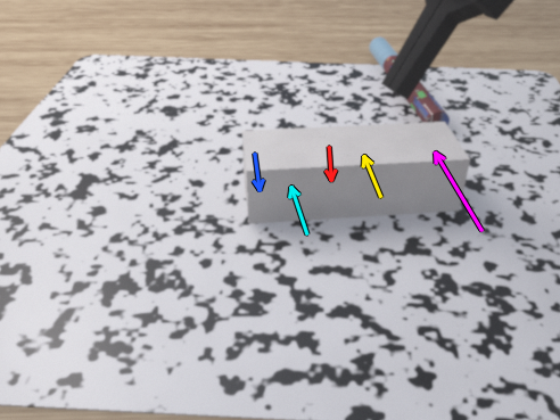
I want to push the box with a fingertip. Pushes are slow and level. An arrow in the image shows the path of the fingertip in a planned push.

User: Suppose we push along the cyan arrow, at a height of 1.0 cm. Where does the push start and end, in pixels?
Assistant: From [307, 233] to [291, 187]

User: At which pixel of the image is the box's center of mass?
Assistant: [350, 170]

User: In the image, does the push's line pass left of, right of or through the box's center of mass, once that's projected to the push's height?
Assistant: Left of it

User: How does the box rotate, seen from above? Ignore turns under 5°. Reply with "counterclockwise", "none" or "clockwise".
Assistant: clockwise
